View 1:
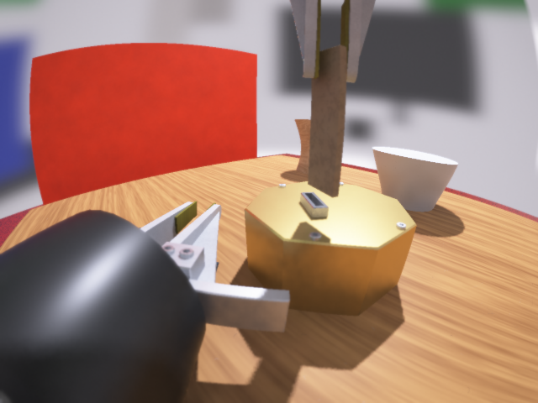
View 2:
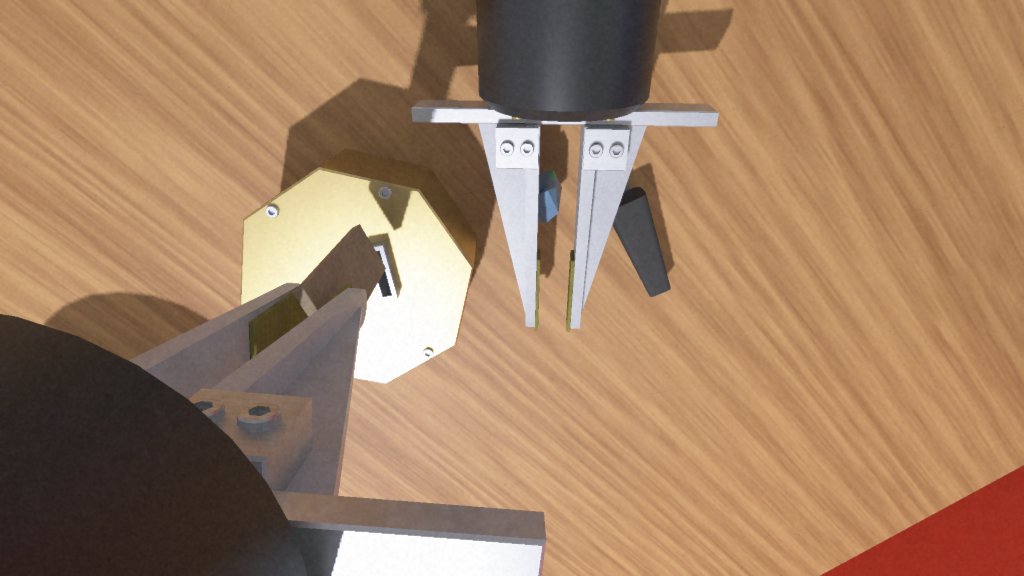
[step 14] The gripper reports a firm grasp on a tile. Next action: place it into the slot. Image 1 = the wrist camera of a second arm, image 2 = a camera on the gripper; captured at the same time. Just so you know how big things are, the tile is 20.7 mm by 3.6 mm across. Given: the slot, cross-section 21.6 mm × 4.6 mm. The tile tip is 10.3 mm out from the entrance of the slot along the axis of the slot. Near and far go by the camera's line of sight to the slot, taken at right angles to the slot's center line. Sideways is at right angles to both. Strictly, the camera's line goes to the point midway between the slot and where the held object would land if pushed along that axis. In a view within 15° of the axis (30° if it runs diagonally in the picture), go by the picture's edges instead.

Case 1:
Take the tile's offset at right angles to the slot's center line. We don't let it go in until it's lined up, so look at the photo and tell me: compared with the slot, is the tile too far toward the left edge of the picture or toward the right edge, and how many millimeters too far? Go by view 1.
Toward the right edge, 4 mm
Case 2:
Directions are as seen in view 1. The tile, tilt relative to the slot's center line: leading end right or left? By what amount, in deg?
0.7° left
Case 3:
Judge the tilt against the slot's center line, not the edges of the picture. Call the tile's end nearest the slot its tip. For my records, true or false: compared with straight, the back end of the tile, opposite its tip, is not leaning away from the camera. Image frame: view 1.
True
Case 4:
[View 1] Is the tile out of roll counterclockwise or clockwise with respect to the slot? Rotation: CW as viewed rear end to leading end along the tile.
Counterclockwise
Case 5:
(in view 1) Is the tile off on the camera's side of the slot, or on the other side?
the camera's side
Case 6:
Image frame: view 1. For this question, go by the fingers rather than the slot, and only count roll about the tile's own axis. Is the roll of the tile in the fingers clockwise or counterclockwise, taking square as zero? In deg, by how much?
30.3° counterclockwise
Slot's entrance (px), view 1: (313, 199)
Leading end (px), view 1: (322, 190)
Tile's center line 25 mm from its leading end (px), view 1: (325, 139)
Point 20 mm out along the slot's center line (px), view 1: (315, 164)
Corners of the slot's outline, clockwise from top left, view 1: (304, 193), (311, 193), (324, 205), (315, 206)
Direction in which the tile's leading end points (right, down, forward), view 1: [-0.01, 0.92, 0.40]
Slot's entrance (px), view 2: (381, 274)
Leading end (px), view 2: (369, 248)
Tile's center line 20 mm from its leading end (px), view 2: (357, 264)
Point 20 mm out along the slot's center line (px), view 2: (371, 294)
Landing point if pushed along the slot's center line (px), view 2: (374, 239)
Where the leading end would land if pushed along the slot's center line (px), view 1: (320, 209)
